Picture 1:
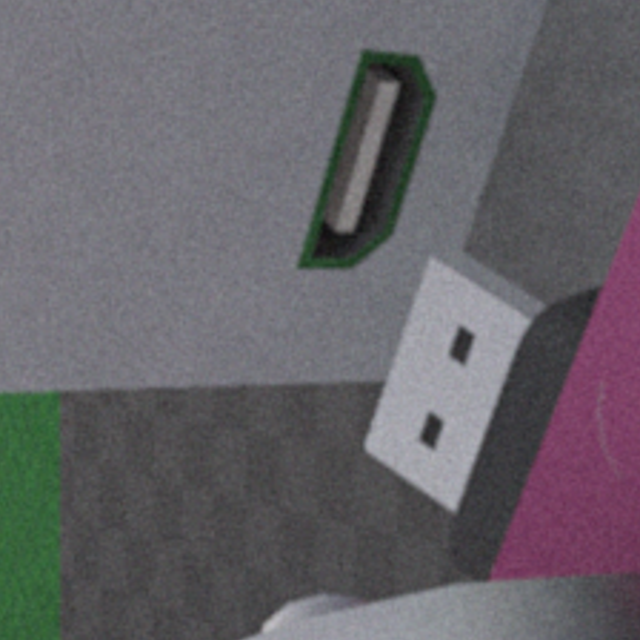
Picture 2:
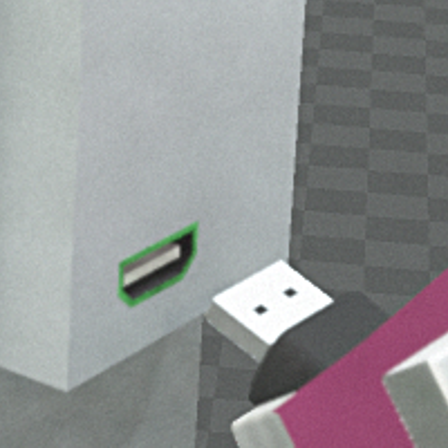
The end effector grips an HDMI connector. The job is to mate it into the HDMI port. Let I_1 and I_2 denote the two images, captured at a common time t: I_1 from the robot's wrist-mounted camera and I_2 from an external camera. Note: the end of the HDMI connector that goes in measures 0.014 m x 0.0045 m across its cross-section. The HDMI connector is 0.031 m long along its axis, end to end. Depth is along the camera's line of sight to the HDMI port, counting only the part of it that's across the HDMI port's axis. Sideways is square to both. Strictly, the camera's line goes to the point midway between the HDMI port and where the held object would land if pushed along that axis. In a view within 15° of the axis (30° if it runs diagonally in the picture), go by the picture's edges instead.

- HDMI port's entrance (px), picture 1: (372, 164)
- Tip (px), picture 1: (416, 345)
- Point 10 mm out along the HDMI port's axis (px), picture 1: (444, 240)
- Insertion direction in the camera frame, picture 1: [-0.56, -0.56, 0.61]
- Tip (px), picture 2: (239, 293)
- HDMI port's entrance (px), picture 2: (158, 267)
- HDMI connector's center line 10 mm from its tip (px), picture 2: (307, 347)
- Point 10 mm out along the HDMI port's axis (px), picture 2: (229, 291)
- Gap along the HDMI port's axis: 14.4 mm
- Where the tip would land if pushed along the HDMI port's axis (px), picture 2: (134, 258)
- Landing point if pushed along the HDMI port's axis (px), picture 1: (314, 229)

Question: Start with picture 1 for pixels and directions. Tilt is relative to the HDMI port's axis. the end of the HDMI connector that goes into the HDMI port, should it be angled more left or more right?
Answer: right

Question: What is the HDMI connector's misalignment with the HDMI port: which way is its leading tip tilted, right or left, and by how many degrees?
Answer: Left, 13 degrees

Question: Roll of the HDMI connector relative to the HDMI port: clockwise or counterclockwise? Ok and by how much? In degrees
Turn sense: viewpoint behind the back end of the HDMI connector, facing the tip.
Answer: Clockwise, 1°

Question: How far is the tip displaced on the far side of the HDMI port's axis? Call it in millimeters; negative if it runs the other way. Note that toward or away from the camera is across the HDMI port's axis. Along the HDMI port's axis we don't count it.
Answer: 0.9

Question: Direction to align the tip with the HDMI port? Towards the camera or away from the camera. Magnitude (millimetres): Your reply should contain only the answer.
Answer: Towards, 0.9 mm

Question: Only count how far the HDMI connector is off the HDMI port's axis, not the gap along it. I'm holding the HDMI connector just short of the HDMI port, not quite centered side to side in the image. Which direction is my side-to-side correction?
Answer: Rightward.

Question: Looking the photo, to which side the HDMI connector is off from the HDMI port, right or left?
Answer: Left

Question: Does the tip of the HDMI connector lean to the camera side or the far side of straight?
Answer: It leans to the camera side, by 17°.
